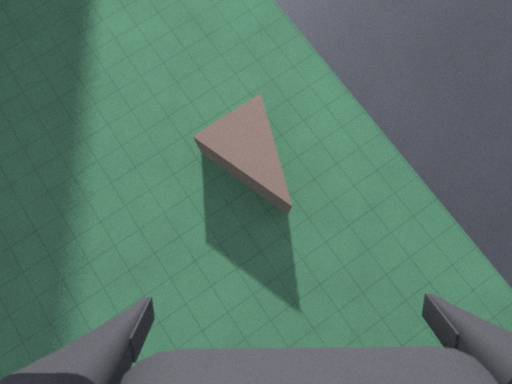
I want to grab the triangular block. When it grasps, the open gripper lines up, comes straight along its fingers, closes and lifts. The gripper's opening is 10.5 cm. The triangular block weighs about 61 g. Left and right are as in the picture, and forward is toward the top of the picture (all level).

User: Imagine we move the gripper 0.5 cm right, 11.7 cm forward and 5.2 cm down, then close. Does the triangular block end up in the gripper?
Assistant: No.

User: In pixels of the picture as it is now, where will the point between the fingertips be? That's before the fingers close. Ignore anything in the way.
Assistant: (285, 94)

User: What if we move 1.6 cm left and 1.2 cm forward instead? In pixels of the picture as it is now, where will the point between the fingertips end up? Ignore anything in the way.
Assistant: (247, 274)

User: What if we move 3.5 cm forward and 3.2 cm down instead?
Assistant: (281, 226)

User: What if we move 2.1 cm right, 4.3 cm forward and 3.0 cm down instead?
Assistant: (323, 210)
